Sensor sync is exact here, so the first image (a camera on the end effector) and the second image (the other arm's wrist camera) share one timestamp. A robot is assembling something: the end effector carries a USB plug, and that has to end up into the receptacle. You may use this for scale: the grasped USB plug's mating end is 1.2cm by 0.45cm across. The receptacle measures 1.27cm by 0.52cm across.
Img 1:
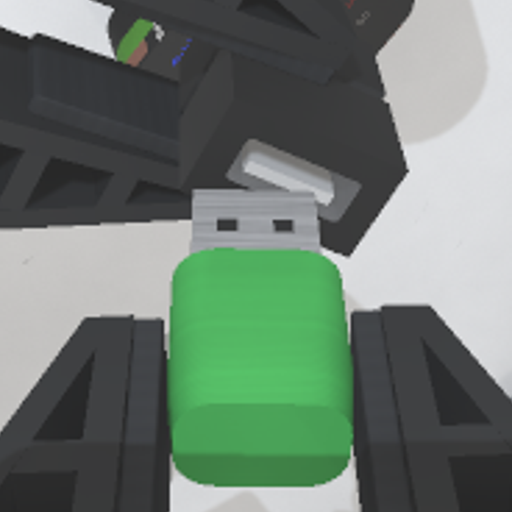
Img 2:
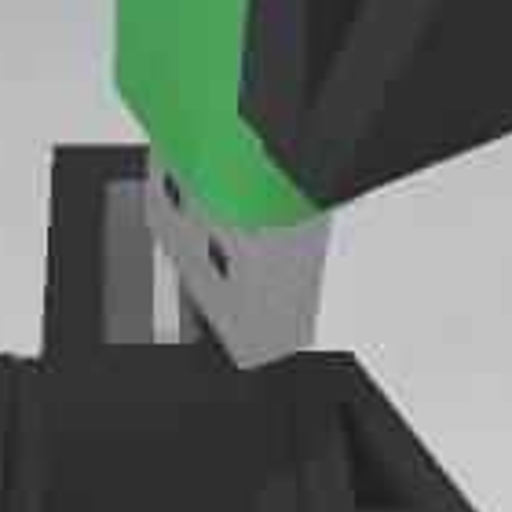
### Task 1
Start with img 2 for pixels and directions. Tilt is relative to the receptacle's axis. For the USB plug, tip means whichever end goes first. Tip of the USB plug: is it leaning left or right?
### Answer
Left.
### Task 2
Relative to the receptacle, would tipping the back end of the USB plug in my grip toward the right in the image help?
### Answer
No
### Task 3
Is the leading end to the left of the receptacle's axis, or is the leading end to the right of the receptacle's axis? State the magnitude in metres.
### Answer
right, 0.0043 m
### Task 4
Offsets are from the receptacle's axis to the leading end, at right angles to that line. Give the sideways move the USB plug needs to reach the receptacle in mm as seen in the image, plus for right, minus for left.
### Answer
-4.3 mm
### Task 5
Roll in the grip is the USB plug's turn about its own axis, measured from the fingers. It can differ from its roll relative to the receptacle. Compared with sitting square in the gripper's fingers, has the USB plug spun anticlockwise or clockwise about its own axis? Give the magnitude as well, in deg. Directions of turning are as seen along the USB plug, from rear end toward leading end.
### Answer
clockwise, 4.2°
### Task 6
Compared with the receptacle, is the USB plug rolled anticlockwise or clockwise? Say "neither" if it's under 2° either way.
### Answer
anticlockwise
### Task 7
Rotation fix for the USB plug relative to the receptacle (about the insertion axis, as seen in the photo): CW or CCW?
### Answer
CW
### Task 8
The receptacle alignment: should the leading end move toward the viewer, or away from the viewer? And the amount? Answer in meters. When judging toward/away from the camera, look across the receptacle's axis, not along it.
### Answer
away, 0.0022 m
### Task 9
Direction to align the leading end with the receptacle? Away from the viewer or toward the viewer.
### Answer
away
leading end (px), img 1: (253, 206)
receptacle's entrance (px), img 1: (294, 181)
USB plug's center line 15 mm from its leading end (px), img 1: (257, 312)
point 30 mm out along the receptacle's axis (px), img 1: (325, 406)
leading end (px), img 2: (225, 283)
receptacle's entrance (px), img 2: (149, 258)
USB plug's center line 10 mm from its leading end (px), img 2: (237, 153)
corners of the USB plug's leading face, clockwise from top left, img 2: (143, 223), (211, 201), (314, 347), (241, 374)
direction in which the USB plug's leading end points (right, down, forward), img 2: [-0.02, 0.78, 0.62]
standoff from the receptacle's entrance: 0.0004 m
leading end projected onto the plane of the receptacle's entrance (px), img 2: (225, 288)
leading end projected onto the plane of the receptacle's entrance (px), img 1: (253, 204)
